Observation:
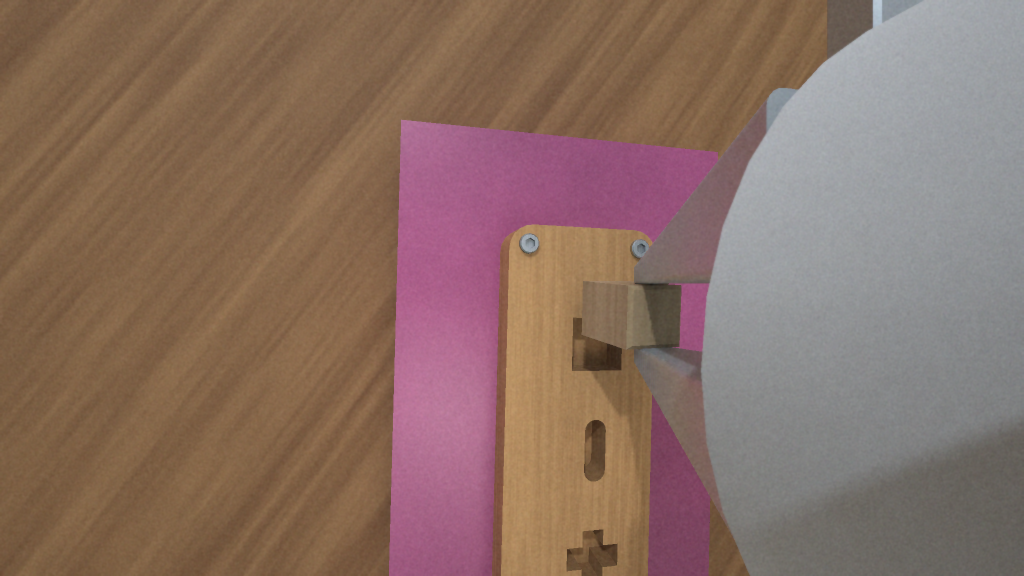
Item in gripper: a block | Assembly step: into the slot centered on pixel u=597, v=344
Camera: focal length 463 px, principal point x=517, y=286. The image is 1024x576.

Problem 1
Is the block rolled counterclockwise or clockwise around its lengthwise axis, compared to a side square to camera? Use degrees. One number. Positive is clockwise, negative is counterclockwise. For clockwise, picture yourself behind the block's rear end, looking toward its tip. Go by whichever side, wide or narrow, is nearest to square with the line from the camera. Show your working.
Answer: Across its tip, its midline runs from x=603, y=329 to x=604, y=284
Square to the camera, that would run from x=600, y=329 to x=608, y=284
So it's rolled about 11° counterclockwise
=> -11

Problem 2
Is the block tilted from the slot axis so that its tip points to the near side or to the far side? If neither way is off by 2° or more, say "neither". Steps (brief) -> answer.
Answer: If it were straight, the block would be seen about 23° from end-on
It's seen about 30° from end-on
Its rear end leans 30 - 23 = 7° to the far side, so its tip points to the near side
=> Near side

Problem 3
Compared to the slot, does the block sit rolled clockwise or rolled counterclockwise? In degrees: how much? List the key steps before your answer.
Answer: Across its tip, its midline runs from x=603, y=329 to x=604, y=284
Matched to the slot, that would run from x=603, y=330 to x=605, y=284
So it's rolled about 2° counterclockwise
=> Counterclockwise, 2°

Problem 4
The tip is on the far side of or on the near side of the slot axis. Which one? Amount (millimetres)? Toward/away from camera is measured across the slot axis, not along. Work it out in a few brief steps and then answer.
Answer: Tip at x=604, y=307, slot at x=597, y=344
Gap along the axis ≈ 9.7 mm
Pushed straight in, it lands at x=590, y=305
Its miss has a component of 14.3 px to the near side
Scale that way ≈ 3.23 px/mm
Offset = 14.3 / 3.23 = 4.4 mm
=> Near side, 4.4 mm

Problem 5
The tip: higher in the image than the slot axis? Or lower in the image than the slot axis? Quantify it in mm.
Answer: Higher, 10.5 mm

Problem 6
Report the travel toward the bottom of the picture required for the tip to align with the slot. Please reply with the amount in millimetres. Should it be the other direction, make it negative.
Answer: 10.5

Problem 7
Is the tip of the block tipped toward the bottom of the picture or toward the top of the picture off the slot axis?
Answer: Up

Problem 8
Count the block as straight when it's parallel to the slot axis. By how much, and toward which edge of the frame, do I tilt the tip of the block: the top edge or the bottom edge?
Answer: 2° toward the bottom edge
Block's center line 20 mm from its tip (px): x=648, y=315
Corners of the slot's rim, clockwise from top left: x=573, y=317, x=622, y=318, x=621, y=370, x=571, y=371
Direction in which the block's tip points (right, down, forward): [-0.33, -0.06, 0.94]
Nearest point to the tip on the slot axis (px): x=611, y=348
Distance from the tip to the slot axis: 11.4 mm
